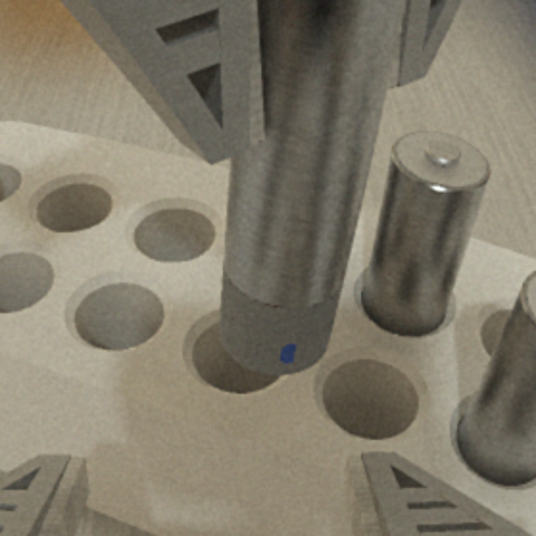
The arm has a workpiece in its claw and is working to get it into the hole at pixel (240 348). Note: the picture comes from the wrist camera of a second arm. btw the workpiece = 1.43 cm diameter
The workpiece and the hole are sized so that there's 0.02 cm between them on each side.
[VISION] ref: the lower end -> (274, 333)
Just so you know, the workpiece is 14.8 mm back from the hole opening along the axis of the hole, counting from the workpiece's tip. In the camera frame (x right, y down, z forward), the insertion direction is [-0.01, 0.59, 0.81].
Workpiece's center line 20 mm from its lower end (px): (292, 214)
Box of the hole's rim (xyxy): [191, 312, 288, 387]
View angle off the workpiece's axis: 41 degrees
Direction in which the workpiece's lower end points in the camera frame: [-0.05, 0.59, 0.80]
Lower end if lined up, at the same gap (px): (242, 280)
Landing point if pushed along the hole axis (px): (268, 399)
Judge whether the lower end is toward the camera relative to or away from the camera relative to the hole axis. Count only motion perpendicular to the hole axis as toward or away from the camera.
Toward
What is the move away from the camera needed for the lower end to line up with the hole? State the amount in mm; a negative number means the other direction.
+9.1
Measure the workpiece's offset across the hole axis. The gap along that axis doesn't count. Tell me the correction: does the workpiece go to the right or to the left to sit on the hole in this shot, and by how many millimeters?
To the left, 4.6 millimeters
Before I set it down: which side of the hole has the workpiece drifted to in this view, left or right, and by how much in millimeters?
Right, 4.6 millimeters
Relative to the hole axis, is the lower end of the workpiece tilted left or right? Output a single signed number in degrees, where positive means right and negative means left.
-2
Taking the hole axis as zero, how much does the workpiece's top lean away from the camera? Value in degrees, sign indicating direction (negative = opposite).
0
